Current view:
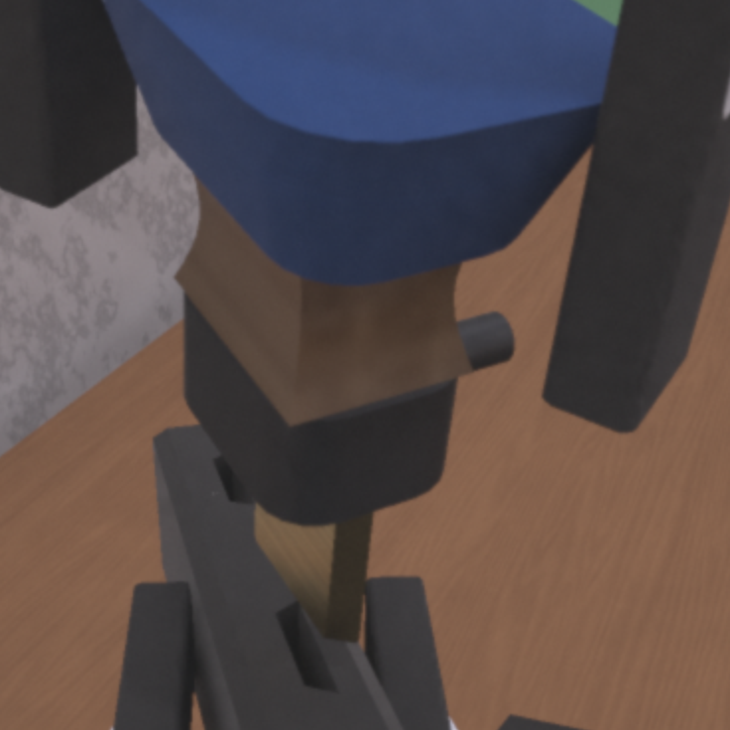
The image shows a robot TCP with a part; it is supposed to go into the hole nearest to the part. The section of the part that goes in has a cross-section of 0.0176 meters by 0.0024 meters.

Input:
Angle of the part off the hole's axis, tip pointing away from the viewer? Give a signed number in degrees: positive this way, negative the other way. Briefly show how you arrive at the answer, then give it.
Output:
If it were straight, the part would be seen about 64° from end-on
It's seen about 44° from end-on
Its back end leans 64 - 44 = 20° toward the viewer, so its tip points away from the viewer
Answer: +20
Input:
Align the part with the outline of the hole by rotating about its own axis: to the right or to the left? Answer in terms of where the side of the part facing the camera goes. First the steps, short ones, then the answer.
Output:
Across its tip, its midline runs from (288, 587) to (310, 580)
Matched to the hole, that would run from (287, 585) to (311, 582)
So it's rolled about 16° to the right
Answer: Left
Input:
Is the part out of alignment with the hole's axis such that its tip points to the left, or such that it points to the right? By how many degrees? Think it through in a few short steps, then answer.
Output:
Tip at (299, 584)
50 mm back along its center line: (335, 66)
If it were straight, that would be at (275, 8)
The difference has a component of 53.4 px to the right
At about 13.72 px/mm, that's 53.4 / 13.72 = 3.9 mm
Its back end leans asin(3.9 / 50) = 4° that way, so its tip points to the left
Answer: Left, 4°
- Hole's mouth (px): (303, 645)
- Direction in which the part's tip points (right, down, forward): [-0.05, 0.77, 0.63]
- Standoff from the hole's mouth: 6.3 mm
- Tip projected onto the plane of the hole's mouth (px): (302, 646)
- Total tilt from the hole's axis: 20°
